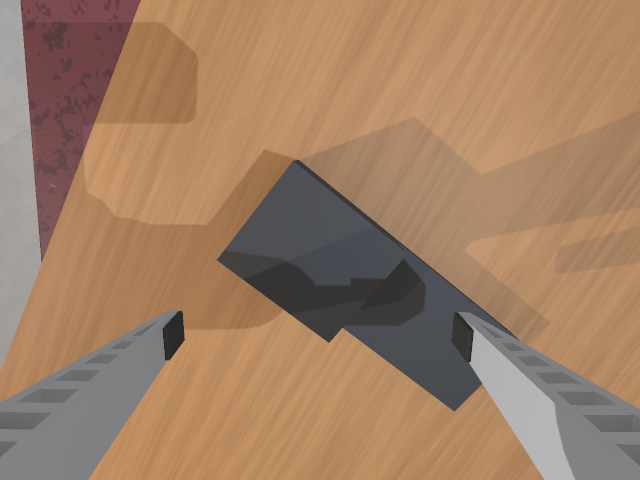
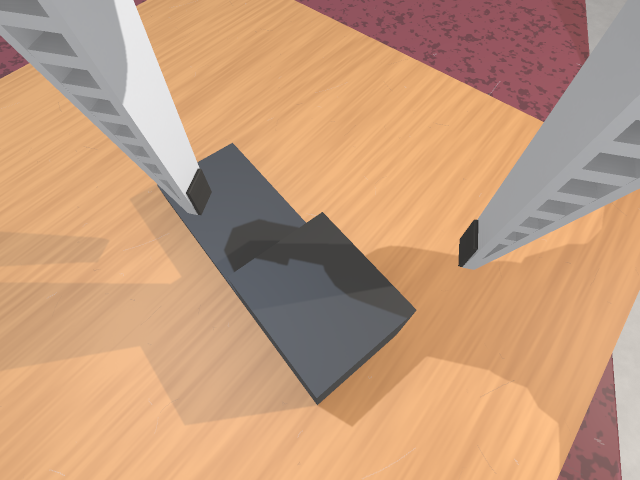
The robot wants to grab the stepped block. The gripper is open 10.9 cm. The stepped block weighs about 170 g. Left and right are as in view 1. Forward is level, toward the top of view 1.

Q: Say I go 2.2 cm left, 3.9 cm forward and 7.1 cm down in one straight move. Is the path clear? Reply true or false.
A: false
